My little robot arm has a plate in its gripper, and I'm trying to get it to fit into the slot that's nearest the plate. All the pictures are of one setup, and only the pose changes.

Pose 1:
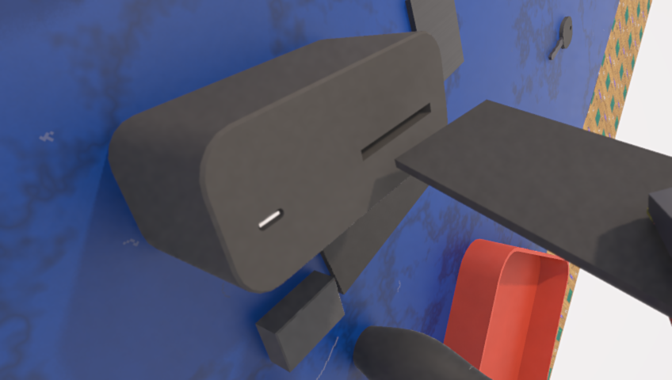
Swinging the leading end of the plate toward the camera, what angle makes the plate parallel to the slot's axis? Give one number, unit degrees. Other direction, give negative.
+13
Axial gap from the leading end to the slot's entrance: 0.012 m

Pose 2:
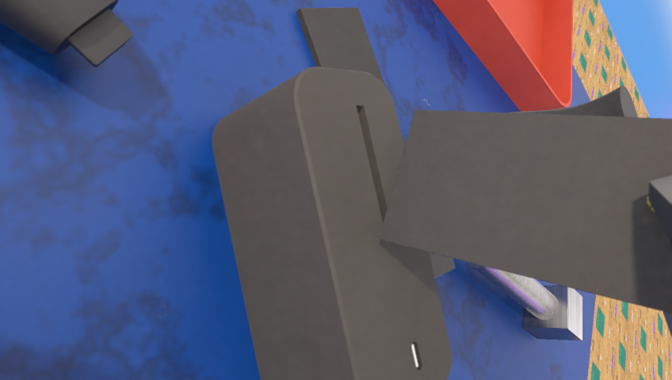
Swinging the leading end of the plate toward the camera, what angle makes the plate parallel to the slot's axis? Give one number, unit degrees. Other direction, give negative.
-2
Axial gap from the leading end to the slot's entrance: 0.008 m

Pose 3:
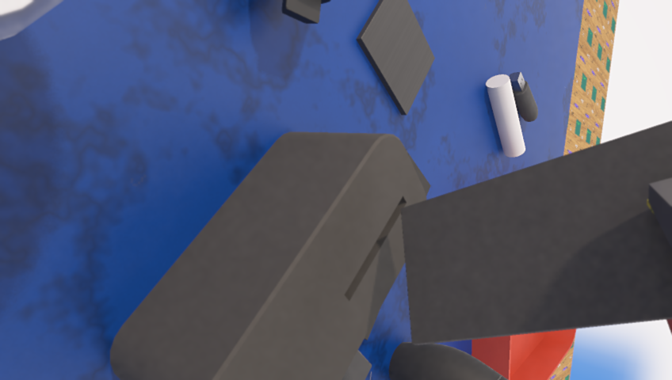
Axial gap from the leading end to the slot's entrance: 0.015 m

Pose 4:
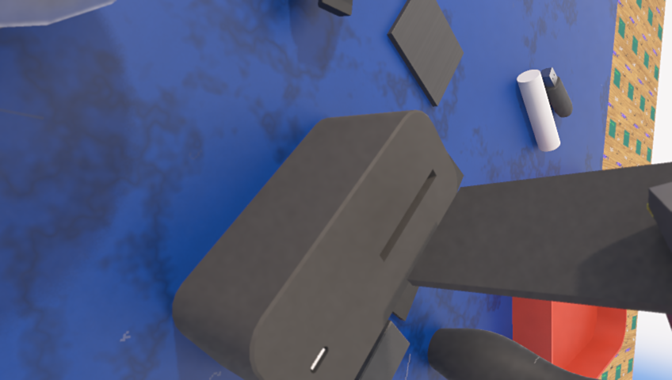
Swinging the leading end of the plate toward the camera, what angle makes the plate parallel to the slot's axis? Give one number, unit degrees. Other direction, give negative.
+10
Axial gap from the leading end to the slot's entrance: 0.012 m

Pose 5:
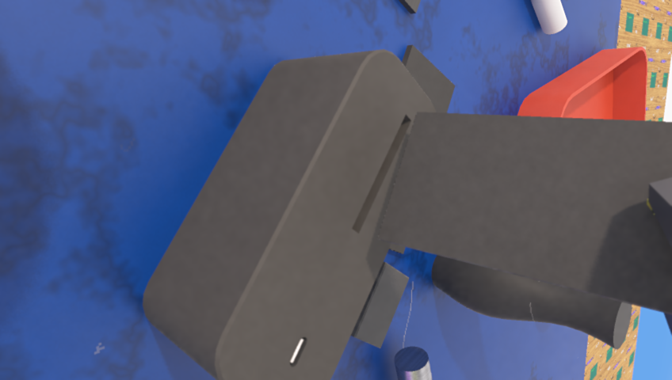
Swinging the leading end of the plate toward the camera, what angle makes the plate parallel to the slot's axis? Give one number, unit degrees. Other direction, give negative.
-6
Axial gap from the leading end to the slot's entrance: 0.007 m

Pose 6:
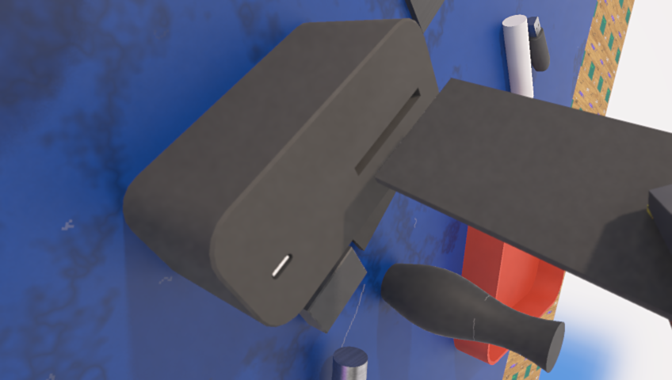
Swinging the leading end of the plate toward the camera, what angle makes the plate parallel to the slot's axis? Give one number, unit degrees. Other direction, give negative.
+2
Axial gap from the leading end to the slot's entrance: 0.014 m

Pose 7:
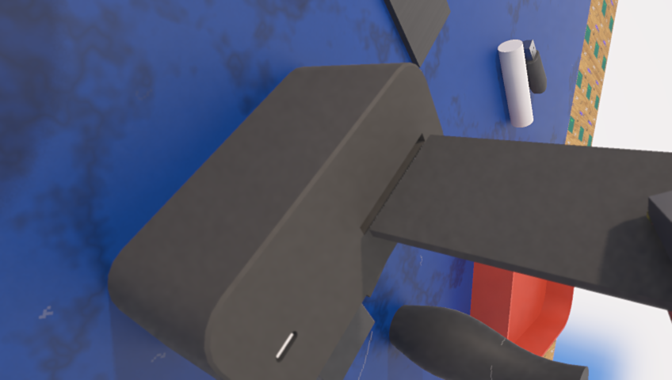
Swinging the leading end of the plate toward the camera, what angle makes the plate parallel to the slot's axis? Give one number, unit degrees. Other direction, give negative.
0
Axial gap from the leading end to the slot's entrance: 0.003 m

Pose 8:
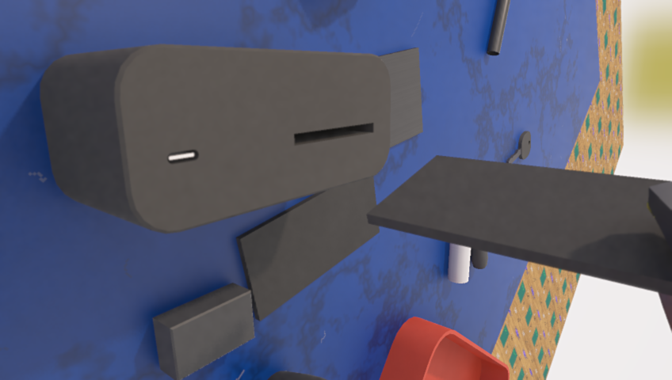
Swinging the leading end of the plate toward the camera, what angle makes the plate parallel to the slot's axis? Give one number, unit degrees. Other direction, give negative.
0
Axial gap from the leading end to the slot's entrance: 0.027 m
